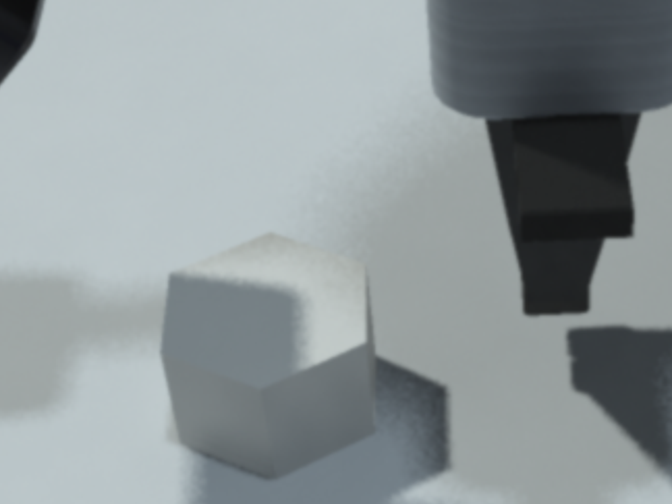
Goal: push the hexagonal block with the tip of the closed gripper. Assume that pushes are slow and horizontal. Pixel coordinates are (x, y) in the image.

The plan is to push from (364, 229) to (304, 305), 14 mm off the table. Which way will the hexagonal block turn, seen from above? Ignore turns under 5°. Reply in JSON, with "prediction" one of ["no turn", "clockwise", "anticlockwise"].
{"prediction": "no turn"}
